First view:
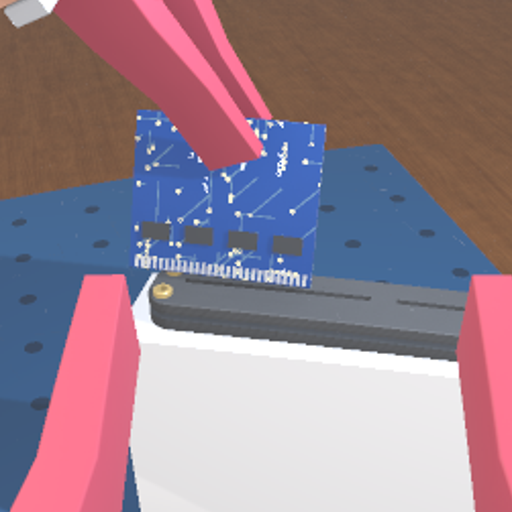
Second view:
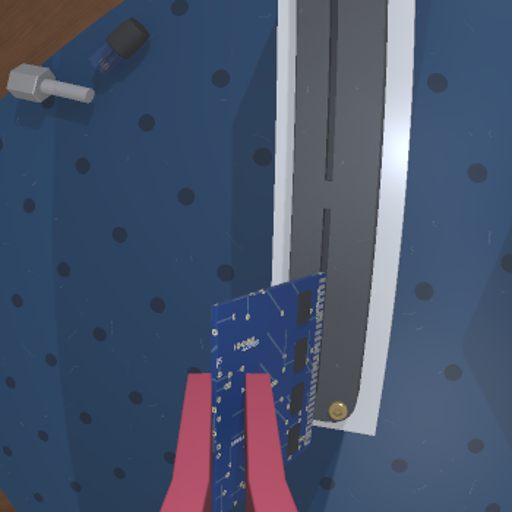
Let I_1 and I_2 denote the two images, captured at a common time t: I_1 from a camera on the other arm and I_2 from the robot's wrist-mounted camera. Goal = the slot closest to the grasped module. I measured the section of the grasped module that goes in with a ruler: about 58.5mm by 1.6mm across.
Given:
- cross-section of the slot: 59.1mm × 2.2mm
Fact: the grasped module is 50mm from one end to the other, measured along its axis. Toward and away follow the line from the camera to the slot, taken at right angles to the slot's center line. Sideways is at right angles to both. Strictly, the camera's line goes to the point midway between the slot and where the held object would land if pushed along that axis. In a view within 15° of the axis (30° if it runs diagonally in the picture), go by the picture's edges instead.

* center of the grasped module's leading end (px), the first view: (218, 276)
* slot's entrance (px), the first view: (275, 289)
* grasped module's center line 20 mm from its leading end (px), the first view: (222, 213)
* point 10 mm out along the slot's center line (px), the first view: (275, 261)
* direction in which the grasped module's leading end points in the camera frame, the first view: [-0.09, 0.93, 0.35]
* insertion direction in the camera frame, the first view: [0.00, 0.77, 0.63]
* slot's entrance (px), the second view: (321, 305)
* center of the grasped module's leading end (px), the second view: (316, 364)
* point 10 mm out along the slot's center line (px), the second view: (315, 315)
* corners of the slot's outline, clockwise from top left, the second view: (323, 209), (331, 210), (317, 392), (310, 391)
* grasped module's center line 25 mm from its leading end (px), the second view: (271, 390)
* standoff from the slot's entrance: 3 mm
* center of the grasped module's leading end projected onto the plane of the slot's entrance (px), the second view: (317, 361)
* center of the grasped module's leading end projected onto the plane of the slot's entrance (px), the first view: (218, 284)
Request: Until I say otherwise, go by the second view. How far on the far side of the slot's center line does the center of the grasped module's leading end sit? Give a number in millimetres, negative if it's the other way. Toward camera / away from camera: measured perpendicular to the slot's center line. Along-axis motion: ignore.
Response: +17
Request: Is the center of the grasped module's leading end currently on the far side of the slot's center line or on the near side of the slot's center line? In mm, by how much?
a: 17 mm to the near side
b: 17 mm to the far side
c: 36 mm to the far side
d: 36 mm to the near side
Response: b
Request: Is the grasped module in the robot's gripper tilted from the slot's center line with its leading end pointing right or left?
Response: right
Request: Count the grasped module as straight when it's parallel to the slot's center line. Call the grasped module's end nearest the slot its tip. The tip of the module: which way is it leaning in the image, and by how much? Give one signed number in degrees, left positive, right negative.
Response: -19°
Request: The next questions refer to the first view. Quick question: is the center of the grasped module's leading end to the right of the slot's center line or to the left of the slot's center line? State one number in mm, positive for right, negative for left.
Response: -18
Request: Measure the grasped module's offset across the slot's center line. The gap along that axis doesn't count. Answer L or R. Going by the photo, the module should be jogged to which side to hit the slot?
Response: R
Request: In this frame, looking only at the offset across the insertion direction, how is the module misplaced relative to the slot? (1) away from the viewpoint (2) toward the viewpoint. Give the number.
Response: 1
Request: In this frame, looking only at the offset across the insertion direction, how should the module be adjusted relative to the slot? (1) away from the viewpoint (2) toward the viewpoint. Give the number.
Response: 2
